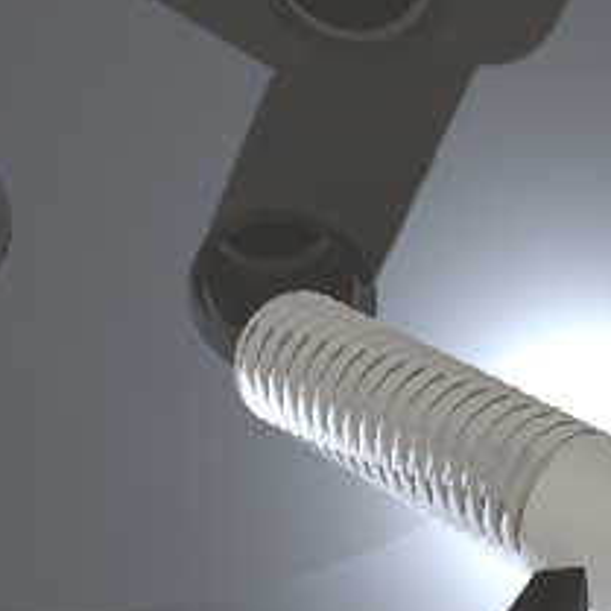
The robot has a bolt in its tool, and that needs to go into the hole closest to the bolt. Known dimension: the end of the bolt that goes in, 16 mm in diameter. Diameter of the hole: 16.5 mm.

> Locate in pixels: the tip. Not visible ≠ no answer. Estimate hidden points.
[295, 357]
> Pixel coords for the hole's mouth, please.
[284, 298]
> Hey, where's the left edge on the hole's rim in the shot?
[206, 304]
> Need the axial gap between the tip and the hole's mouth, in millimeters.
6.2
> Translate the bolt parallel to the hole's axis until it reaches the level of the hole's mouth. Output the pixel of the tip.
[291, 336]
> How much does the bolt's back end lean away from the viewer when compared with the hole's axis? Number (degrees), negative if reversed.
2
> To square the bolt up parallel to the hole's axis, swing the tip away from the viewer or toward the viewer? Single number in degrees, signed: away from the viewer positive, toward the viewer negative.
2
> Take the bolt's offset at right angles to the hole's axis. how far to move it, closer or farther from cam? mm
closer, 4.6 mm
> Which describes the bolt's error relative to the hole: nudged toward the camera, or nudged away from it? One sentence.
It's nudged away from the camera.
